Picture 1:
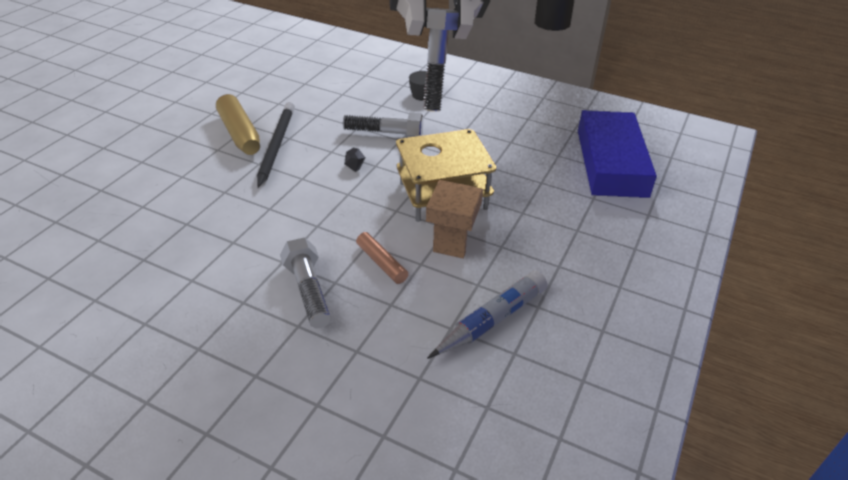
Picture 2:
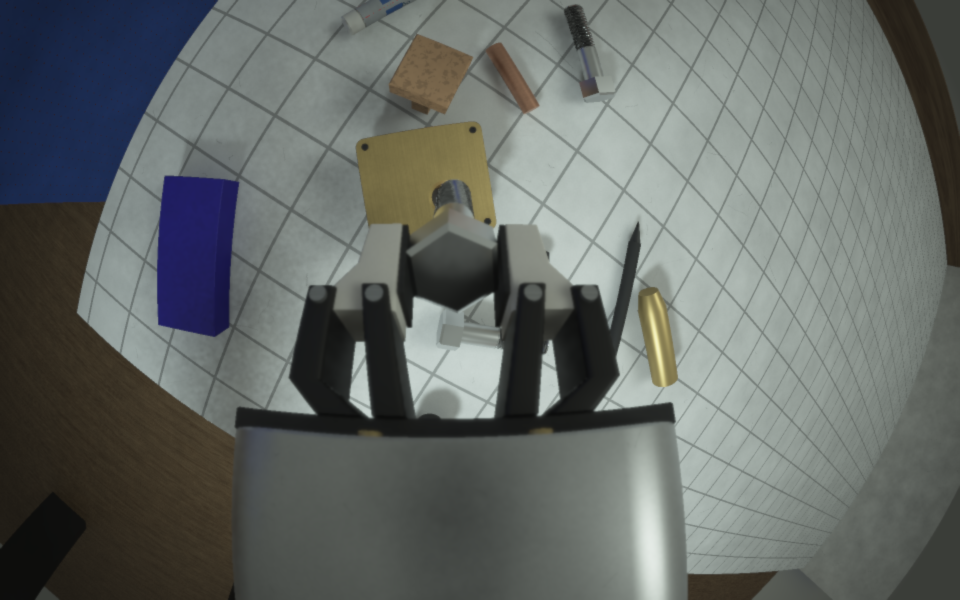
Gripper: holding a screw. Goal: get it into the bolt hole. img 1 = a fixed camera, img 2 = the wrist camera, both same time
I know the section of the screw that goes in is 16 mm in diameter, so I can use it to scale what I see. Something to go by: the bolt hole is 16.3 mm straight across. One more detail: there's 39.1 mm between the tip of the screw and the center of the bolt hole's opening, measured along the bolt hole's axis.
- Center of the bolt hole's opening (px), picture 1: [431, 149]
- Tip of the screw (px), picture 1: [432, 109]
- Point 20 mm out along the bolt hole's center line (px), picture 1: [431, 129]
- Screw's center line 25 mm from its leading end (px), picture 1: [434, 79]
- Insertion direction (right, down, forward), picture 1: [-0.02, 0.74, 0.67]
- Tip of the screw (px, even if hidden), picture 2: [454, 194]
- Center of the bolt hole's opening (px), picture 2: [446, 197]
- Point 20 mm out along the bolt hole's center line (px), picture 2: [449, 195]
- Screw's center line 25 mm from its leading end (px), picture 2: [453, 211]
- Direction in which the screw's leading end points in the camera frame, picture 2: [-0.07, -0.50, 0.86]
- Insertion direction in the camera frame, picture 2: [-0.19, -0.18, 0.96]
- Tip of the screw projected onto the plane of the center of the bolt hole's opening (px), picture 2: [446, 198]
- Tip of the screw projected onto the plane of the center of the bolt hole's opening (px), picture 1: [430, 148]

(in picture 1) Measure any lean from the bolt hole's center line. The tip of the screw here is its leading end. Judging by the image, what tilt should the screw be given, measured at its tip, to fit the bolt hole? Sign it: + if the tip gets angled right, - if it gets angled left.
4°

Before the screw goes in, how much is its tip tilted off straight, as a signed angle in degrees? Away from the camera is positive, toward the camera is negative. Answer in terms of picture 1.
-20°

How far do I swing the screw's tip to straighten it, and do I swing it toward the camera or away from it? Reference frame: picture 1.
20°, away from the camera

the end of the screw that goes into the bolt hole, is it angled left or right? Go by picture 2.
right

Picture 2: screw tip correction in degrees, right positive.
-6
